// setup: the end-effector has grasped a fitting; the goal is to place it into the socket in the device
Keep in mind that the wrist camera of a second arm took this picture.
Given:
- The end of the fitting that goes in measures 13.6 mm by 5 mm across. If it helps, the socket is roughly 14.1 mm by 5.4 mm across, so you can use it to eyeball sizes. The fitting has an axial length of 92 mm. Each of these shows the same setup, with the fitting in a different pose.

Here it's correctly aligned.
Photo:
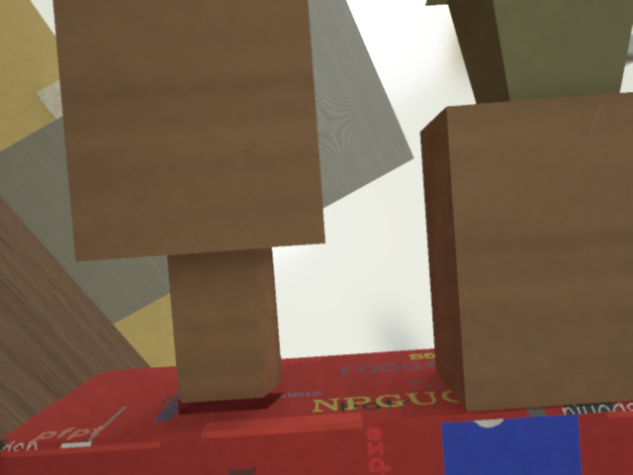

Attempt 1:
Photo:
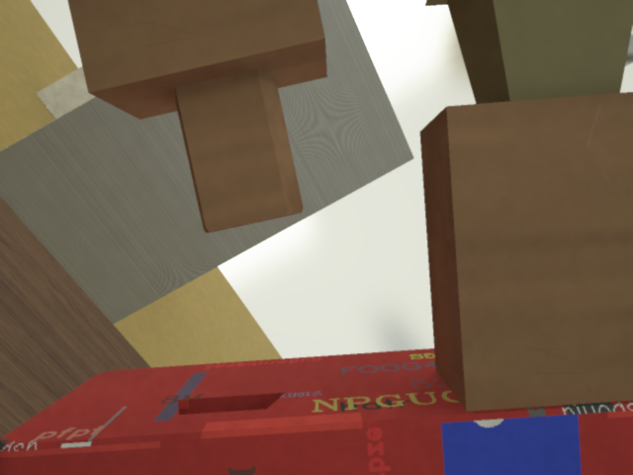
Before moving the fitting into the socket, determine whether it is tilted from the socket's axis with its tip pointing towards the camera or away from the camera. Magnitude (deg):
Towards, 2°
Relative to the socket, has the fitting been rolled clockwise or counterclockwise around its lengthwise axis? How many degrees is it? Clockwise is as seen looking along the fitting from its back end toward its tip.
Clockwise, 1°
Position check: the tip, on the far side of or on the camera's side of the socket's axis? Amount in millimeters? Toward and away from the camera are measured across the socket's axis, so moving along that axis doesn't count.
Far side, 1.4 mm
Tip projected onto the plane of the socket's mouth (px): (264, 395)
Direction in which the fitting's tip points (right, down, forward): [0.21, 0.98, 0.03]

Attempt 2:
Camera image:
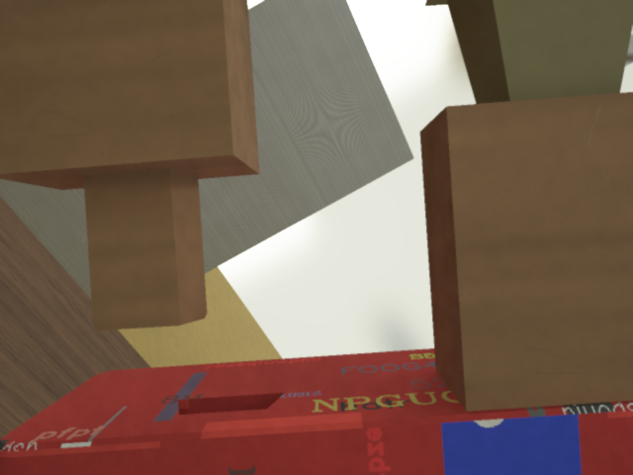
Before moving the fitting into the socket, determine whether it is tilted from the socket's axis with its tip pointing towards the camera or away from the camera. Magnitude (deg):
Towards, 2°
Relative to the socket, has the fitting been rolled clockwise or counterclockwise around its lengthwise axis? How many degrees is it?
Clockwise, 3°
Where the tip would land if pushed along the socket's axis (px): (153, 415)
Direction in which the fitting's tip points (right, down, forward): [0.07, 1.00, -0.01]

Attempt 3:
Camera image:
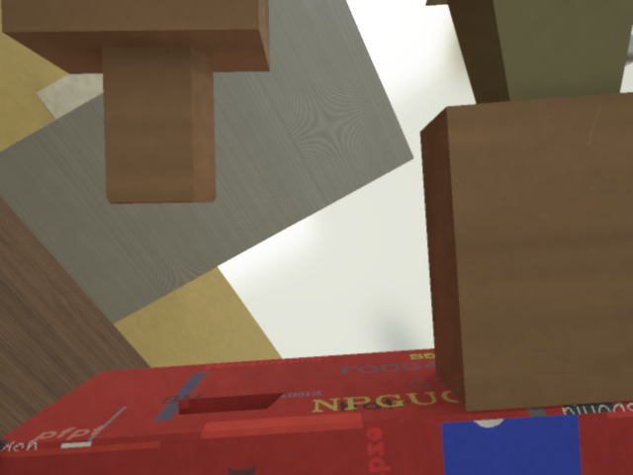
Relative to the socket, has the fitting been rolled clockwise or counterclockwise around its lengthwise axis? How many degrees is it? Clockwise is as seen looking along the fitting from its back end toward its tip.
Counterclockwise, 2°
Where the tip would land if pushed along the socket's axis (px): (173, 407)
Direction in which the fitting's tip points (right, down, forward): [0.02, 1.00, 0.03]

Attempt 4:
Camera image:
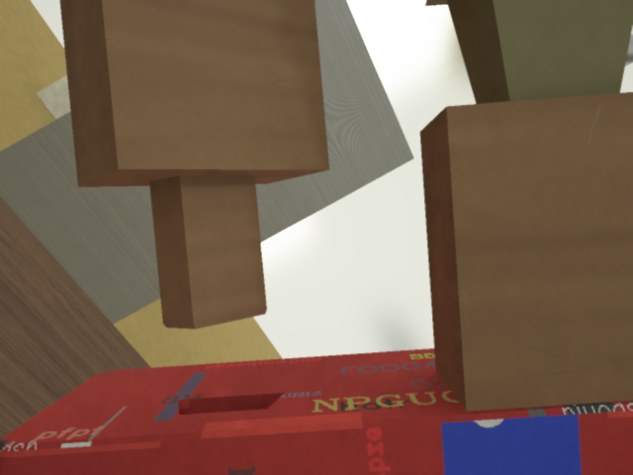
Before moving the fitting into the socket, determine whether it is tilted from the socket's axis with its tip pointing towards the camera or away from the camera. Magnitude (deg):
Towards, 1°
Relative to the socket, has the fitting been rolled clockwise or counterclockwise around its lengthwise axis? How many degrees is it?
Counterclockwise, 40°
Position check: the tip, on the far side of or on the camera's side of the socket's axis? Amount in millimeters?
Far side, 1.5 mm
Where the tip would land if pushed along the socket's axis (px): (229, 399)
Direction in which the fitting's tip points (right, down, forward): [0.09, 1.00, 0.02]

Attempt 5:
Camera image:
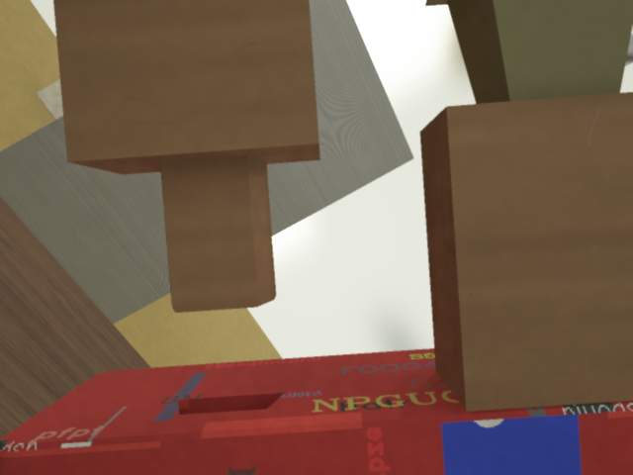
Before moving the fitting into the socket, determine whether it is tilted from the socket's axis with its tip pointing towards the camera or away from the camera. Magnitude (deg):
0°
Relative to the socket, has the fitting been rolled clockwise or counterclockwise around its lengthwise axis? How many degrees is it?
0°
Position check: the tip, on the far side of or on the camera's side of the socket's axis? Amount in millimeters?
0.0 mm
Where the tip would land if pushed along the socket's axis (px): (227, 403)
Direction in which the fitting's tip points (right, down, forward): [0.07, 1.00, 0.03]

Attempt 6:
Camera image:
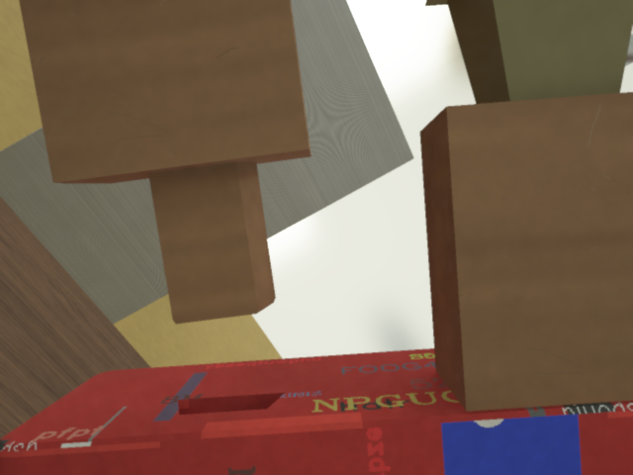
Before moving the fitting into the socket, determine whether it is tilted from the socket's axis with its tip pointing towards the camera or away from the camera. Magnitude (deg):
Away, 4°
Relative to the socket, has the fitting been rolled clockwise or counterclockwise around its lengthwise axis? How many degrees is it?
0°
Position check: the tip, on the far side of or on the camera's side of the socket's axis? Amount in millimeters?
0.0 mm
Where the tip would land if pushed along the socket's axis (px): (227, 403)
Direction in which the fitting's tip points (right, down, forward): [0.13, 0.99, 0.10]

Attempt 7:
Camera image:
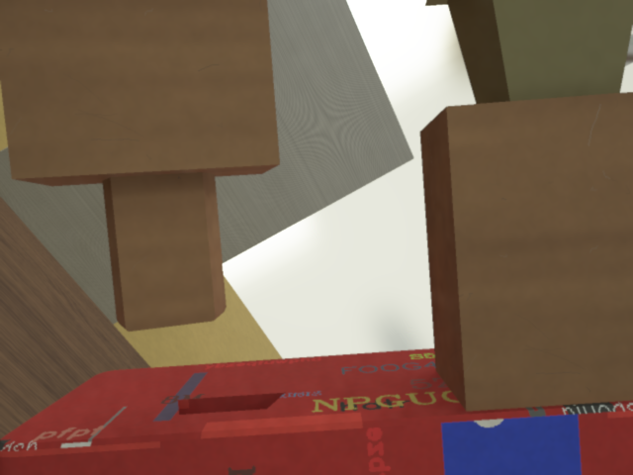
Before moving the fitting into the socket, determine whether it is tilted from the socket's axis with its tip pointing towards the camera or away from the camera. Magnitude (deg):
Away, 2°
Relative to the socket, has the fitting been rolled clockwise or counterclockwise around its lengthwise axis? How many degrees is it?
Counterclockwise, 15°
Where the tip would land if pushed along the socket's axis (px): (179, 407)
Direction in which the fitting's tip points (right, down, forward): [0.07, 0.99, 0.07]
